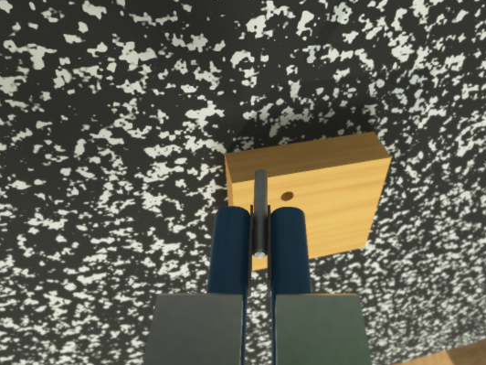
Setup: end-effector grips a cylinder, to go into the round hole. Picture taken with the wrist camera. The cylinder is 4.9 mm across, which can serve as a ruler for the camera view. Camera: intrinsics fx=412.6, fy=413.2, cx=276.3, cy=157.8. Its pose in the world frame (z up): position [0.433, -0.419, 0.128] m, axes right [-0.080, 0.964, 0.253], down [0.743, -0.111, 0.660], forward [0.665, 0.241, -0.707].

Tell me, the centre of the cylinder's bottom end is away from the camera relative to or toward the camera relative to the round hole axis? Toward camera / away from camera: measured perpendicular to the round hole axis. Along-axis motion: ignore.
Toward

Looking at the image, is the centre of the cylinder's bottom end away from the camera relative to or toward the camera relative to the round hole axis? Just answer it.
Toward

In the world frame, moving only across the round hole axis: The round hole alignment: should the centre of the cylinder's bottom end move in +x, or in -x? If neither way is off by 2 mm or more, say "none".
+x
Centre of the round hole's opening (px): [287, 196]
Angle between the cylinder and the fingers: 0°
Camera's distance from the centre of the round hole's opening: 17.3 cm

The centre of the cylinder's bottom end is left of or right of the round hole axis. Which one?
Left

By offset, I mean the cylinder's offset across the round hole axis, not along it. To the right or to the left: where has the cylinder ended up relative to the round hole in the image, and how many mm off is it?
To the left, 6.7 mm
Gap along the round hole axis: 2.1 mm
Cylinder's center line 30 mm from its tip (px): [260, 236]

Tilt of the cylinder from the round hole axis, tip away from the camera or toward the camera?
Away

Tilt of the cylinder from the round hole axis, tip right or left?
Right

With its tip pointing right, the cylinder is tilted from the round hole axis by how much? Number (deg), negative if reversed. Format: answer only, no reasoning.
+13

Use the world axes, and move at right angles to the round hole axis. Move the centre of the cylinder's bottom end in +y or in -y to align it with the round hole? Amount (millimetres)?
+y, 12.8 mm
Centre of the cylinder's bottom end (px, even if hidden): [260, 172]
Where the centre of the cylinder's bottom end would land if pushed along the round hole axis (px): [259, 168]

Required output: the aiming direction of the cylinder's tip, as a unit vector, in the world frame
[0.00, 0.23, -0.97]
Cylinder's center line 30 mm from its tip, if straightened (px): [281, 235]

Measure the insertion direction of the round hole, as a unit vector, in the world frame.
[0.00, 0.00, -1.00]
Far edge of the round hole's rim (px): [288, 200]
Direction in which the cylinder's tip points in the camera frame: [-0.02, -0.67, 0.74]
